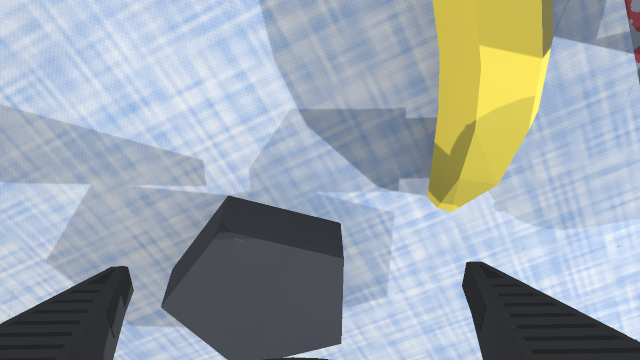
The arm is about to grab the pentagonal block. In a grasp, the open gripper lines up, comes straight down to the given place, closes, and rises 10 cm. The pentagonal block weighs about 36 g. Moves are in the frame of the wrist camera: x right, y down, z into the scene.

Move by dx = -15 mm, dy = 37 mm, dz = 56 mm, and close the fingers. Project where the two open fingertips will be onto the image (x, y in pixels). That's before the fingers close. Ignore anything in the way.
(144, 353) and (382, 349)

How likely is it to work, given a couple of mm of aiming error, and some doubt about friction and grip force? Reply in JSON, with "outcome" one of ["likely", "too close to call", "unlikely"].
{"outcome": "unlikely"}

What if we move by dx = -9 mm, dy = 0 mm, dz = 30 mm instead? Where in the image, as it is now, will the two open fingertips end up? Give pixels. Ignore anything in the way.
(136, 261) and (411, 257)

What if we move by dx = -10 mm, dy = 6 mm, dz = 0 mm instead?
(91, 302) and (425, 297)
